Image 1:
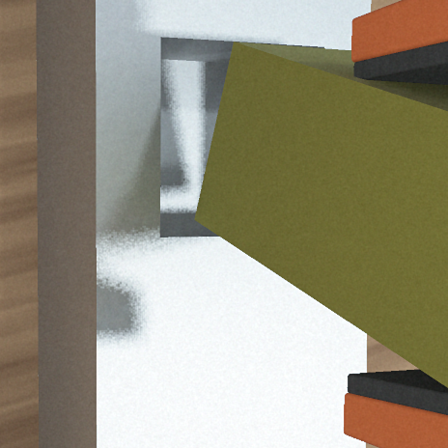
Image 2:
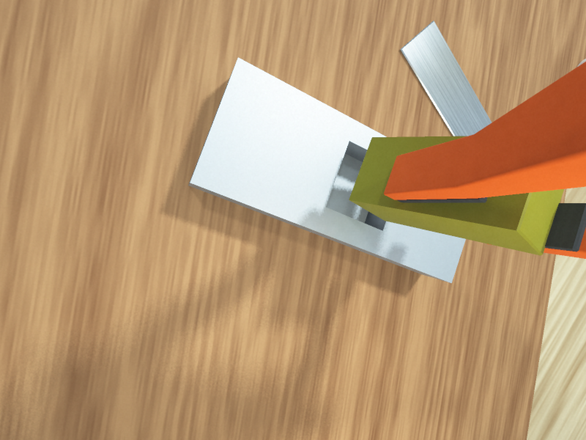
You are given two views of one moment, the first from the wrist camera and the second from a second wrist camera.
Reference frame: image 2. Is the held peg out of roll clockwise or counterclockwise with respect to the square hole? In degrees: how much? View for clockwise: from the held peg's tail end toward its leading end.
1° clockwise

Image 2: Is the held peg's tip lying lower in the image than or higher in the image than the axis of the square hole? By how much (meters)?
0.002 m higher

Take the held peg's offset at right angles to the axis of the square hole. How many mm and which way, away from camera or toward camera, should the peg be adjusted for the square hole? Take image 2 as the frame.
1 mm toward the camera.

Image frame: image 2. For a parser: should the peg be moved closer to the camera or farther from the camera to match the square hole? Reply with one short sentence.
It should be moved closer to the camera.

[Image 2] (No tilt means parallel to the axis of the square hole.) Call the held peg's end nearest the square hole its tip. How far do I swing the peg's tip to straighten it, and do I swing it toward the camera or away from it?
18°, away from the camera

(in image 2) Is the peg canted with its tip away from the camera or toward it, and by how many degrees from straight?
Tip toward the camera, 18°

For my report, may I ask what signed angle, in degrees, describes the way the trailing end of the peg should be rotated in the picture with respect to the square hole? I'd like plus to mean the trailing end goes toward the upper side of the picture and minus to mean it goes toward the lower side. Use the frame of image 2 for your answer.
+10°

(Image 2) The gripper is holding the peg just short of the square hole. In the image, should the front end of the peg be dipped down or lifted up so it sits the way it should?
down

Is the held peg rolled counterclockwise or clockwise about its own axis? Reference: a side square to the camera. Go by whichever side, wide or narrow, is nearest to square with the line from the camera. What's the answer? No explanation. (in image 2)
clockwise
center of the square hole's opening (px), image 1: (244, 139)
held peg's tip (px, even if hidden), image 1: (287, 135)
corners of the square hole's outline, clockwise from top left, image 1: (160, 36), (324, 46), (322, 234), (160, 237)
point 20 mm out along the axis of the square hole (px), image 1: (349, 124)
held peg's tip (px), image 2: (377, 181)
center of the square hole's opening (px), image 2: (366, 186)
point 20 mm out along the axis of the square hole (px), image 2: (399, 184)
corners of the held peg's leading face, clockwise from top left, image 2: (371, 139), (403, 165), (383, 219), (349, 199)
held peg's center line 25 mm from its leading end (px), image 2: (443, 188)
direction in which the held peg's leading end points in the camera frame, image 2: [-0.61, -0.18, 0.77]
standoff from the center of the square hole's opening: 0.006 m
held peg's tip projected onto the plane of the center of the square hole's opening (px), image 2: (368, 182)
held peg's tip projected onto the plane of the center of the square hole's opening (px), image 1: (256, 140)
